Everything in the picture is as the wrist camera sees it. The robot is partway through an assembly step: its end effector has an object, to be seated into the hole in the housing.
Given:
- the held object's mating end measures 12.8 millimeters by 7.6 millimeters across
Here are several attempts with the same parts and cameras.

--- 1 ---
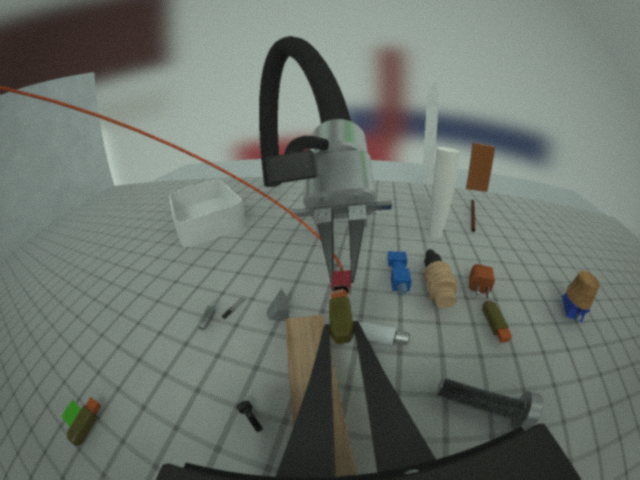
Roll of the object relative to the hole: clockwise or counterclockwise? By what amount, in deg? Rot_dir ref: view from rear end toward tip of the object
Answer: 6.5° counterclockwise
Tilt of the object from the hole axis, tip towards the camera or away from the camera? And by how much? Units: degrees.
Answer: 0.7° towards
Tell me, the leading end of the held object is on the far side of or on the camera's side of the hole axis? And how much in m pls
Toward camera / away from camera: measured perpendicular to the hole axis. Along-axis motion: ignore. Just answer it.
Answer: 0.001 m to the far side
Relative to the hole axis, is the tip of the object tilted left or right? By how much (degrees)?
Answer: 7.0° left
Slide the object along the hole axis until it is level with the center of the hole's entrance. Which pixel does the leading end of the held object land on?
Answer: (339,291)

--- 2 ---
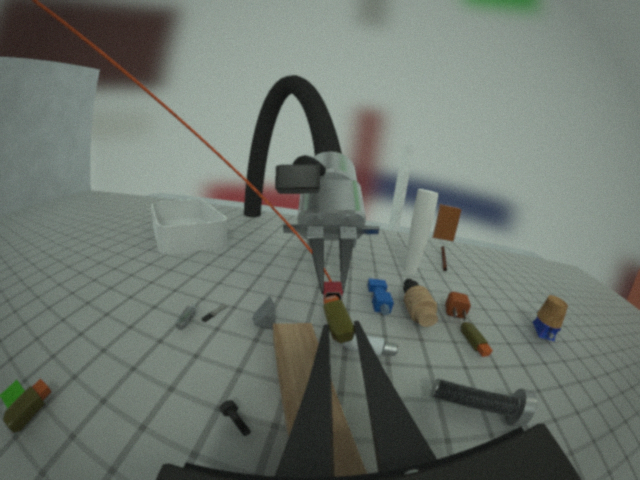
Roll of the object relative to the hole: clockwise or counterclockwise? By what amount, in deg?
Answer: 12.1° counterclockwise
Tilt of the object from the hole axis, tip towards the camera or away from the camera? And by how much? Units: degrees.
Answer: 5.3° towards
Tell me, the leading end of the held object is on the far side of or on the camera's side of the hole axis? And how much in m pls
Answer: 0.001 m to the far side
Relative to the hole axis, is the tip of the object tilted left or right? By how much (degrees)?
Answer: 8.9° left
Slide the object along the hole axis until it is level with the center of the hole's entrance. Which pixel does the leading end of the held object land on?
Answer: (330,298)

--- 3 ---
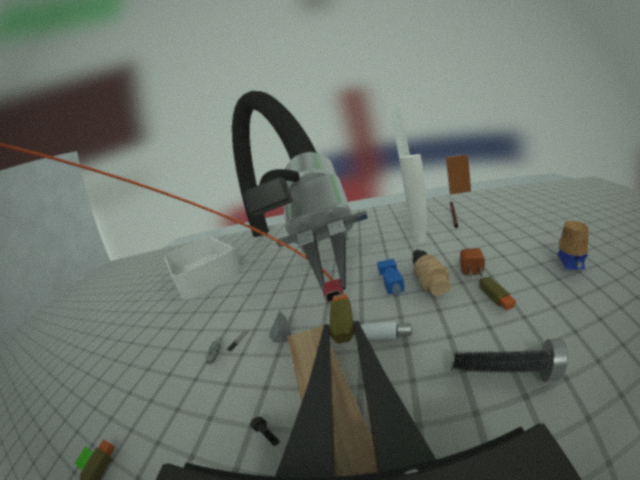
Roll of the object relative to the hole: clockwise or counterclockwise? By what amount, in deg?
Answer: 1.1° clockwise
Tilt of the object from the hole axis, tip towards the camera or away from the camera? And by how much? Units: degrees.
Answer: 4.4° towards
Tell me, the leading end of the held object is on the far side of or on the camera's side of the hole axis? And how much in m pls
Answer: 0.001 m to the camera's side
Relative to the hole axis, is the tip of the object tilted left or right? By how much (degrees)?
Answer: 0.1° left
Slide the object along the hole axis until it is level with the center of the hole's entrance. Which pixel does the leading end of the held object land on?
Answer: (340,294)

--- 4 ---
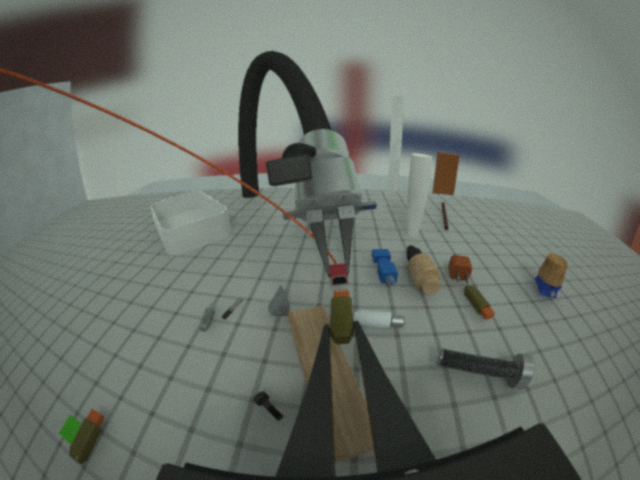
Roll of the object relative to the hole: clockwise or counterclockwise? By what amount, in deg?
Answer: 0.0°
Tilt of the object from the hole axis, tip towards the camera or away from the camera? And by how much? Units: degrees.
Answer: 5.4° towards
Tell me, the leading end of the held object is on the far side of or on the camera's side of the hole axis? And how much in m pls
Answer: 0.002 m to the camera's side
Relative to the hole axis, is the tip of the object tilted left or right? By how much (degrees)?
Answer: 4.7° right
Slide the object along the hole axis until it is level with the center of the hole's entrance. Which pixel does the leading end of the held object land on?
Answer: (339,278)
